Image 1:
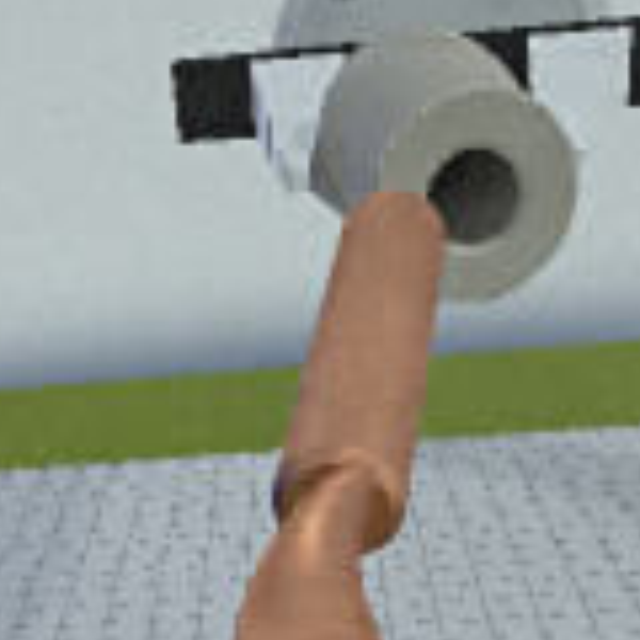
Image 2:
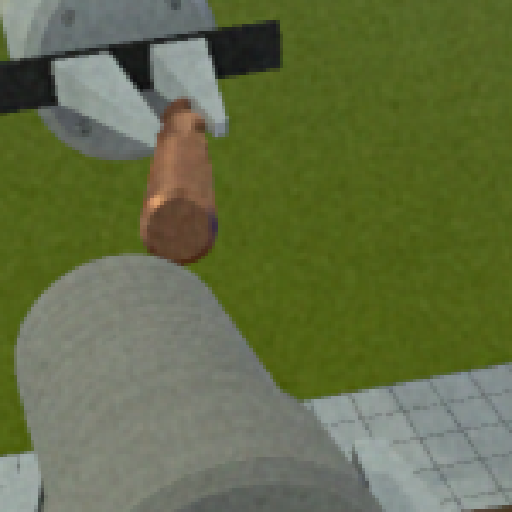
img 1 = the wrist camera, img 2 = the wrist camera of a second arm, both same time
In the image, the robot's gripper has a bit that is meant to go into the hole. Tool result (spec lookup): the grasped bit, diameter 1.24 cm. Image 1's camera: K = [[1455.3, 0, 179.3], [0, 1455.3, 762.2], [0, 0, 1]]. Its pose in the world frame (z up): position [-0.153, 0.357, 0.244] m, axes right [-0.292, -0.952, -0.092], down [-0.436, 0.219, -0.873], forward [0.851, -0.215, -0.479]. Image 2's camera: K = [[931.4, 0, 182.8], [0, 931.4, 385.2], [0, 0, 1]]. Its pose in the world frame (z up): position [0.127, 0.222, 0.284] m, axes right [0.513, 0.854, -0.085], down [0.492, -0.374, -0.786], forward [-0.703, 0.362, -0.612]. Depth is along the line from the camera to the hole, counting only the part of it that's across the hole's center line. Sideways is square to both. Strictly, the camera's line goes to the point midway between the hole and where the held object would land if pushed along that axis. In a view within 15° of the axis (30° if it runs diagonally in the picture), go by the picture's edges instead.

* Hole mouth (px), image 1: (475, 199)
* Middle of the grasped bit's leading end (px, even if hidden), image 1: (393, 236)
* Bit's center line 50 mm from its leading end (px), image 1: (345, 468)
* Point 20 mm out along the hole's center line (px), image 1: (509, 238)
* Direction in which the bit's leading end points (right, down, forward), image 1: [0.19, -0.69, 0.70]
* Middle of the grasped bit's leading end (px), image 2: (178, 229)
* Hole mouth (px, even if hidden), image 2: (122, 353)
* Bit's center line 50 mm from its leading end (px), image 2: (181, 169)
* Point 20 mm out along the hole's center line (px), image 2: (94, 290)
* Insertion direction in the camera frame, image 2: [0.27, 0.50, -0.83]
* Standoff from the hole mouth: 27.3 mm
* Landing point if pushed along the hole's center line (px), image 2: (233, 303)
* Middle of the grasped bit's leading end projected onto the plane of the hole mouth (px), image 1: (359, 184)
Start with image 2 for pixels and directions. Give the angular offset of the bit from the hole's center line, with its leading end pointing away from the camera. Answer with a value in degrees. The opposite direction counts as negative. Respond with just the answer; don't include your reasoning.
-14
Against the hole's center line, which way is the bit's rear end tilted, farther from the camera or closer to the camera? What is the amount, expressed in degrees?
Farther, 14 degrees
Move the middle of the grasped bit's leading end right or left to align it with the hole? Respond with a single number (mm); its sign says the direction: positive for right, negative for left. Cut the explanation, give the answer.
-15.8
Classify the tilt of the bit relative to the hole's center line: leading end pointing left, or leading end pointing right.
Left
